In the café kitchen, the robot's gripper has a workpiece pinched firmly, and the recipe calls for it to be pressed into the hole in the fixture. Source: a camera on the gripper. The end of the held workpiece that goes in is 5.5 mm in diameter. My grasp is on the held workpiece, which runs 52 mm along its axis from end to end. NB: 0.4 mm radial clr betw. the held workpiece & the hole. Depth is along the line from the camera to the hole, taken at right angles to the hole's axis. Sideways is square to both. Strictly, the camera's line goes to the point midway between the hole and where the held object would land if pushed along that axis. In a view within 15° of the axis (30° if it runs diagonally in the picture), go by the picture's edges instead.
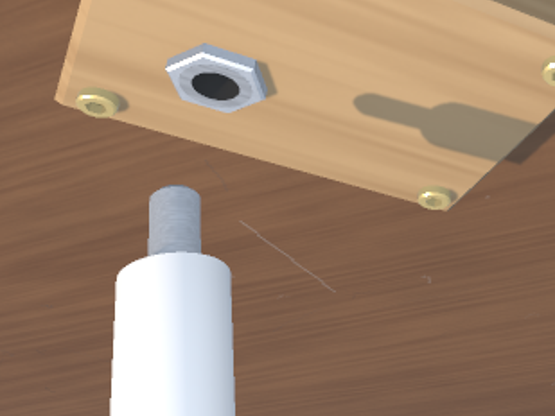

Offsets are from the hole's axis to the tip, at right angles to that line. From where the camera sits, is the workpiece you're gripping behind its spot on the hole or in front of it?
In front
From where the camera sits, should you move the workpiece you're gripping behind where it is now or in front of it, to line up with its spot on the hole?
Behind
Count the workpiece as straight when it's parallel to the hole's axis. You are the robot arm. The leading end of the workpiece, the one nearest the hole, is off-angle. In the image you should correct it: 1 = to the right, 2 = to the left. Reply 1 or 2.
1
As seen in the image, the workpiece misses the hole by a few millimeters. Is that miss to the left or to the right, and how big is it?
To the left, 1.4 mm
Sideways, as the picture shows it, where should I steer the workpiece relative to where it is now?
Further right
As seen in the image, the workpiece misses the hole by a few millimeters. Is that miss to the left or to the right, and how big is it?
To the left, 1.4 mm
